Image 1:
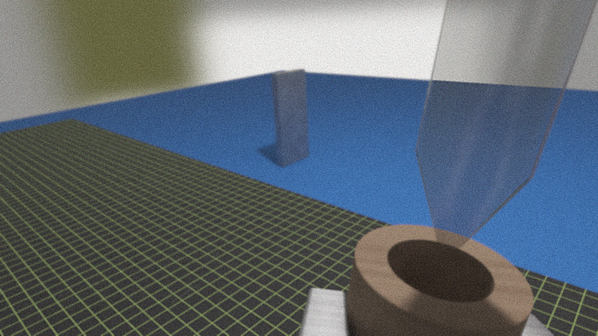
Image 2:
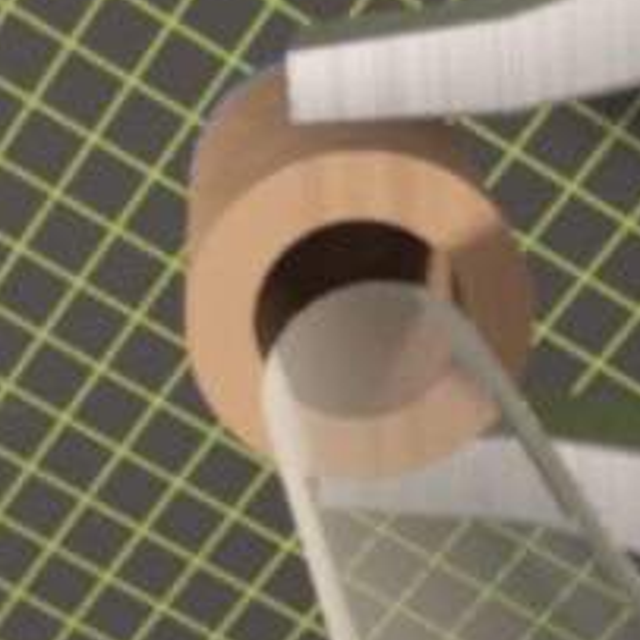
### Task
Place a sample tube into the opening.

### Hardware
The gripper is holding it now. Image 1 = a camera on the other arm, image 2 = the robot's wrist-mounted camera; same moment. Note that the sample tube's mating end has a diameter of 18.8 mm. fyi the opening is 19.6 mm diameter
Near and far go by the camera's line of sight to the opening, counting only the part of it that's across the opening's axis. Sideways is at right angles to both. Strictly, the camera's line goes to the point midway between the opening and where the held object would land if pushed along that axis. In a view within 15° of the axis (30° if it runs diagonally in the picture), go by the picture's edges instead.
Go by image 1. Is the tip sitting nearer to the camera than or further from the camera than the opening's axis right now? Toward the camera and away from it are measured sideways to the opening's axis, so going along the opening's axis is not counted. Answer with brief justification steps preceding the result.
Image 1: tip at (449, 240), opening at (439, 267)
Image 2: tip at (346, 326), opening at (359, 320)
Let g be the gap along the axis, d the offset away from image 1's camera, and s the offset to the right in image 1
s ≈ 0.6 mm
In image 1 it looks 5.3 mm out along the axis: 0.85 g + 0.52 d = 5.3
In image 2 it looks -1.2 mm across the axis (right is positive): -0.85 d + 0.52 s = -1.2
Solving: g = 5.1 mm, d = 1.8 mm
Final answer: further
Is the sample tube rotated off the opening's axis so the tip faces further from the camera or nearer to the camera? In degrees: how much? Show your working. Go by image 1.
If it were straight, the sample tube would be seen about 63° from end-on
It's seen about 58° from end-on
Its back end leans 63 - 58 = 5° nearer to the camera, so its tip points further from the camera
Final answer: 5° further
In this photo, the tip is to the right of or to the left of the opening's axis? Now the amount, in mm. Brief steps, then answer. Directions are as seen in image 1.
Tip at (449, 240), opening at (439, 267)
Gap along the axis ≈ 5.1 mm
Pushed straight in, it lands at (443, 263)
Its miss has a component of 3.1 px to the right
Scale that way ≈ 5.66 px/mm
Offset = 3.1 / 5.66 = 0.5 mm
Final answer: 0.5 mm right
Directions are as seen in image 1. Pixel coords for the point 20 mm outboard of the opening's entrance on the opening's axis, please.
(464, 169)
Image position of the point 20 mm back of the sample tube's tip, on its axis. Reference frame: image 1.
(476, 142)
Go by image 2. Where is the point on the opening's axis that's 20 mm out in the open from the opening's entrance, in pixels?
(376, 392)
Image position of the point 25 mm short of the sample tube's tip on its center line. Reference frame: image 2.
(394, 428)
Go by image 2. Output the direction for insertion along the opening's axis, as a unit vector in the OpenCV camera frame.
[0.05, -0.26, 0.96]
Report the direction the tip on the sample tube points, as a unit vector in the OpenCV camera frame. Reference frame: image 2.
[-0.03, -0.28, 0.96]
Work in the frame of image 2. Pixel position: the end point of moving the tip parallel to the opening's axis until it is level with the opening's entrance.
(342, 309)
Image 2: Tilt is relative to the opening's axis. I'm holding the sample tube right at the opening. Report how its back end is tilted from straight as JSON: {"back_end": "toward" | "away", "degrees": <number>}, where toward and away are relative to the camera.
{"back_end": "away", "degrees": 2}
